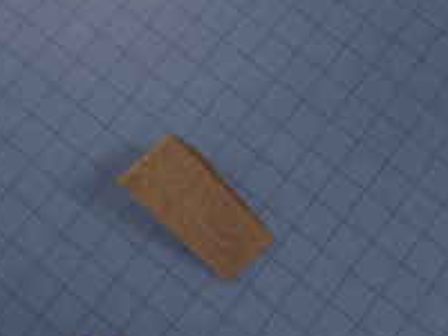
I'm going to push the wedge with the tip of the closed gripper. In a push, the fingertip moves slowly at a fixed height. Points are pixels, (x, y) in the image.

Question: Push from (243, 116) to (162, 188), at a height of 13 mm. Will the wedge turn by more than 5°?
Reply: Yes
